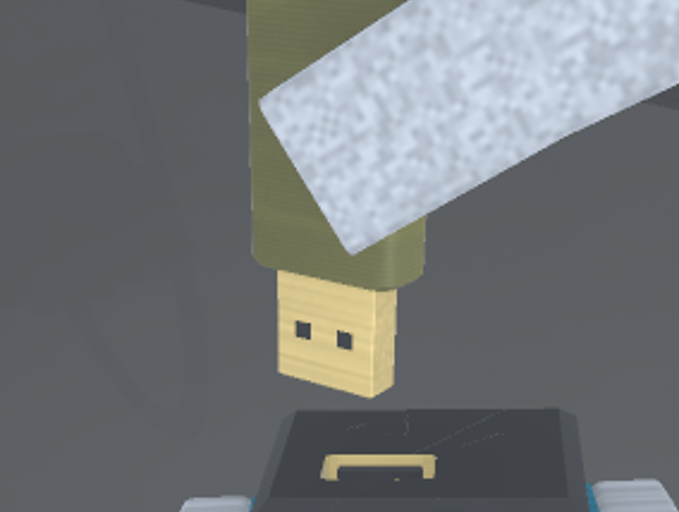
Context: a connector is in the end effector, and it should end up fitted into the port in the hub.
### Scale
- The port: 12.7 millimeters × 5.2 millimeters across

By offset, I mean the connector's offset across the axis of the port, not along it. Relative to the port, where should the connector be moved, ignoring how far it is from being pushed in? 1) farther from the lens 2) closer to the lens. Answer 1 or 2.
2
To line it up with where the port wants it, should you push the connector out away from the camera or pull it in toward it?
Pull in
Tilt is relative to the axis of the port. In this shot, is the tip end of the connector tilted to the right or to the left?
It's tilted to the left.
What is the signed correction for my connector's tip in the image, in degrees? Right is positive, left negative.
5°
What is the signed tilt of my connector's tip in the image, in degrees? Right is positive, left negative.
-5°
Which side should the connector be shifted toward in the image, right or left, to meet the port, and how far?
Right, 4.0 mm
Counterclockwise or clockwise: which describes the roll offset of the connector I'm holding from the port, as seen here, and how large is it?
Clockwise, 27°.
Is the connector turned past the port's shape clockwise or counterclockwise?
clockwise
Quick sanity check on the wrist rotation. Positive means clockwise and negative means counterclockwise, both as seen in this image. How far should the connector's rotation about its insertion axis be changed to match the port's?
-27°
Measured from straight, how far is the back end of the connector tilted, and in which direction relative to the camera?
4°, away from the camera
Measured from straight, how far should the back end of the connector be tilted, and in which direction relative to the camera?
4°, toward the camera
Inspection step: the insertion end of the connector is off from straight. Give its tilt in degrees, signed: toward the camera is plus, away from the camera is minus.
4°
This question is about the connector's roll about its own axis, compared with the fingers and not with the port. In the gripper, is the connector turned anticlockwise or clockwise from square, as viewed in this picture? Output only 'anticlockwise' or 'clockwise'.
clockwise
